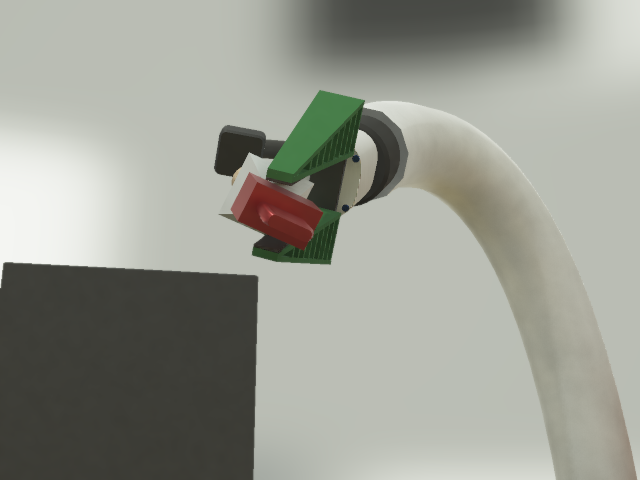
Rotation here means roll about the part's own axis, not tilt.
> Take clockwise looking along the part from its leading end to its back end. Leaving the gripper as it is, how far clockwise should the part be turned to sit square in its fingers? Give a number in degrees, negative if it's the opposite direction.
-17
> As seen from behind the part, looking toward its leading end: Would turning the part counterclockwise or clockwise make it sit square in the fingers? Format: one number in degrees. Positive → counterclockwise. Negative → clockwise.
-17
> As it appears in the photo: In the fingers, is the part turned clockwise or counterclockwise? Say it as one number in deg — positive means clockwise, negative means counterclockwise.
17
